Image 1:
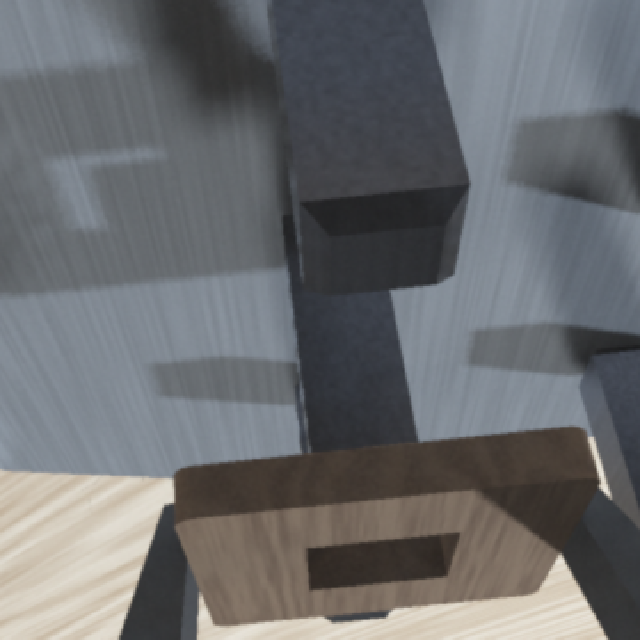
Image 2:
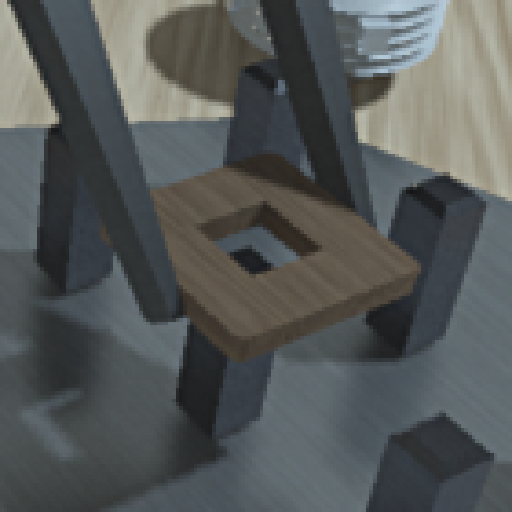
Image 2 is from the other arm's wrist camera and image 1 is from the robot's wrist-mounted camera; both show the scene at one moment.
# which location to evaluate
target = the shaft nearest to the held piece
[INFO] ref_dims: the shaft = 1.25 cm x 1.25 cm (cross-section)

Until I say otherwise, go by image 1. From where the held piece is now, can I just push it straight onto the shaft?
Yes. It's lined up and straight, so slide it straight on.
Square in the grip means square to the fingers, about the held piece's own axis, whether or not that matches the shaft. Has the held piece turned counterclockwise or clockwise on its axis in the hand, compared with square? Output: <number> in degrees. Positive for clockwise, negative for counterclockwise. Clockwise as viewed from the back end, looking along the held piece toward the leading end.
0
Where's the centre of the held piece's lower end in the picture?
(373, 515)
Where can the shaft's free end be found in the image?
(368, 500)
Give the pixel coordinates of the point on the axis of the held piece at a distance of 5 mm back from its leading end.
(380, 557)
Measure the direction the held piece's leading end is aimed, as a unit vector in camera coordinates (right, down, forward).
[-0.08, -0.81, 0.58]
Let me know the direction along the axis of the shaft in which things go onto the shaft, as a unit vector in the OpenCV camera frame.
[-0.08, -0.81, 0.58]
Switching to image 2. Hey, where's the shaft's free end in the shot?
(246, 264)
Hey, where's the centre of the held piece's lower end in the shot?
(253, 261)
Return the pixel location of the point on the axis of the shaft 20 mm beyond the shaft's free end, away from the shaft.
(264, 176)
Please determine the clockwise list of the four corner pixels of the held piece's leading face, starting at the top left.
(94, 232), (268, 172), (416, 291), (236, 366)
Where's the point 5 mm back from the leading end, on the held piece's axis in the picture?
(258, 240)
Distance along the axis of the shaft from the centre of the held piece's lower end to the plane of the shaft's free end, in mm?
1 mm
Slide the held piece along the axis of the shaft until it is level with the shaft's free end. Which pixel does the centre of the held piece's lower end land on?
(252, 267)
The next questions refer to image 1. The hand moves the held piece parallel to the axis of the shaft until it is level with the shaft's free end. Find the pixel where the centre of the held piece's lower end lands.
(371, 503)
